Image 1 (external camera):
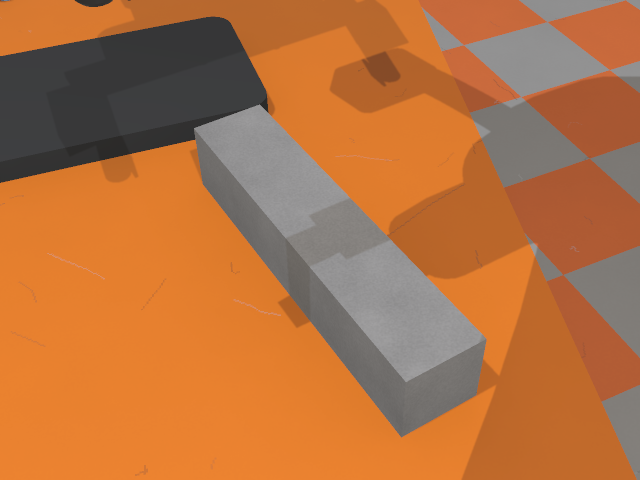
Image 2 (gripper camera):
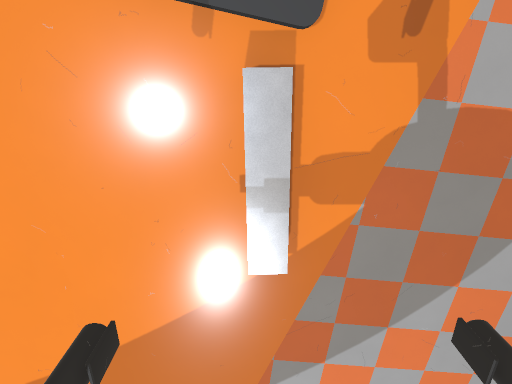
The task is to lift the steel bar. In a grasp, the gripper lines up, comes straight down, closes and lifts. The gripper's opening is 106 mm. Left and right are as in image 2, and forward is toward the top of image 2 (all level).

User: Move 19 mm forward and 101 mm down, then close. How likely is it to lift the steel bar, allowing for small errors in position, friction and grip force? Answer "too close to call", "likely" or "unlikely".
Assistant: too close to call

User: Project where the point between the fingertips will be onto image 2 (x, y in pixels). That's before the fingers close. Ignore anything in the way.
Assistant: (270, 178)
